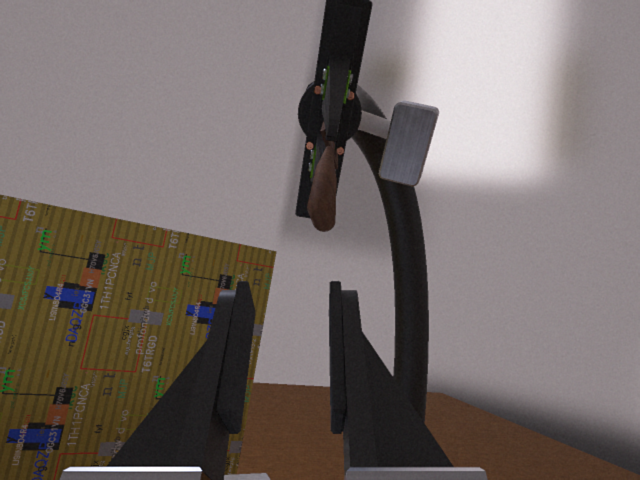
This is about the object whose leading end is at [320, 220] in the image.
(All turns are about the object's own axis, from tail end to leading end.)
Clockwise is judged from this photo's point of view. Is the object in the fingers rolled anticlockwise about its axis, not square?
yes
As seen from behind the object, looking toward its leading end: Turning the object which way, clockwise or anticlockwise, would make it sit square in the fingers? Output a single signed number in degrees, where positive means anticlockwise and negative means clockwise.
+29
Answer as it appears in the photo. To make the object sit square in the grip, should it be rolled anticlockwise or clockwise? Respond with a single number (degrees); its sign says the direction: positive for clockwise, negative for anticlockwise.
+29
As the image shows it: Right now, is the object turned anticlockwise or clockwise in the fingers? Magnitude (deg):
anticlockwise, 29°
